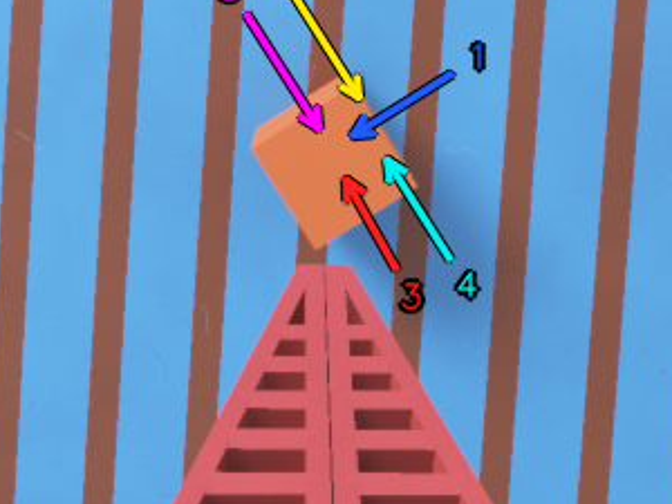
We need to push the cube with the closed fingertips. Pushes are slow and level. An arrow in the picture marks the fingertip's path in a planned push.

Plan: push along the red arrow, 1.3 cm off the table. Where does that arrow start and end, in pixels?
From [395, 268] to [346, 180]

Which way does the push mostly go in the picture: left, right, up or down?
up

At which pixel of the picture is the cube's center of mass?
[332, 156]

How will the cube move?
It slides along with almost no turn.
